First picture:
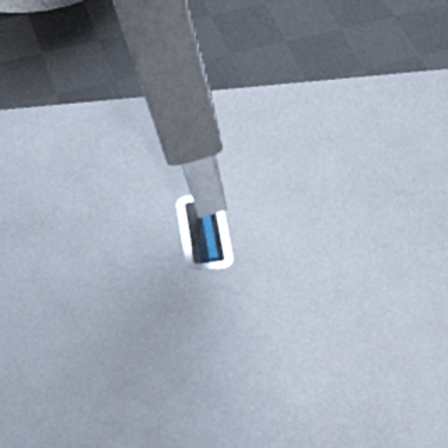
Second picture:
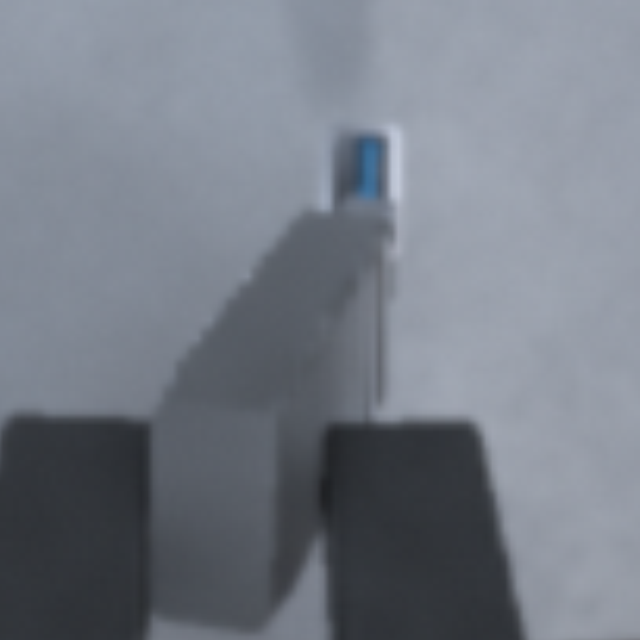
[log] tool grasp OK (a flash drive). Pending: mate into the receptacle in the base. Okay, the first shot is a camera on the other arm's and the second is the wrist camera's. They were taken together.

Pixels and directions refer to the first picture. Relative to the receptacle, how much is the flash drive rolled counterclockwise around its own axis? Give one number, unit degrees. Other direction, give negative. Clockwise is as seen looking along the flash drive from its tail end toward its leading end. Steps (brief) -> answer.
Across its leading end, its midline runs from (193, 192) to (222, 184)
Matched to the receptacle, that would run from (193, 192) to (222, 184)
So it's rolled about 0°
So: 0
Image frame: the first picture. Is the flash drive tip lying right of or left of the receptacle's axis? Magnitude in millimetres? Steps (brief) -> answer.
Leading end at (208, 188), receptacle at (204, 231)
Gap along the axis ≈ 11.8 mm
Pushed straight in, it lands at (205, 236)
Its miss has a component of 1.3 px right
Scale that way ≈ 6.19 px/mm
Offset = 1.3 / 6.19 = 0.2 mm
So: 0.2 mm right
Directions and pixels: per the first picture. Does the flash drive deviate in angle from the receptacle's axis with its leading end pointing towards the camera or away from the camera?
towards
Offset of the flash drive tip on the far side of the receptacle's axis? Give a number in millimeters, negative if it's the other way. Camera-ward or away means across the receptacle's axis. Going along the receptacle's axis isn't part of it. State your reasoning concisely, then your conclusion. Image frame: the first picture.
The first picture: leading end at (208, 188), receptacle at (204, 231)
The second picture: leading end at (367, 262), receptacle at (360, 196)
Let g be the gap along the axis, d the offset away from the first picture's camera, and s the offset to the right in the first picture
s ≈ 0.2 mm
In the first picture it looks 6.4 mm out along the axis: 0.61 g + 0.79 d = 6.4
In the second picture it looks 5.9 mm out along the axis: 0.42 g - 0.86 d + 0.3 s = 5.9
Solving: g = 11.8 mm, d = -1.0 mm
So: -1.0
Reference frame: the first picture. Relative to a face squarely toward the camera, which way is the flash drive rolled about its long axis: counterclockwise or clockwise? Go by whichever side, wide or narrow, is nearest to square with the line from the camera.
clockwise
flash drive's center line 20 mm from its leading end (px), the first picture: (175, 79)
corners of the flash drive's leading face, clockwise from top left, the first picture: (189, 166), (217, 158), (228, 211), (198, 219)
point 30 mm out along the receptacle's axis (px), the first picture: (211, 93)
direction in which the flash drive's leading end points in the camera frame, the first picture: [0.26, 0.58, 0.77]
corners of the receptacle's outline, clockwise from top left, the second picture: (334, 133), (390, 134), (385, 256), (330, 256)
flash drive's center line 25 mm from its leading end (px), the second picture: (309, 360)
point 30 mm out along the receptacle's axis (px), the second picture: (381, 354)
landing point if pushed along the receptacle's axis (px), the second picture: (359, 206)
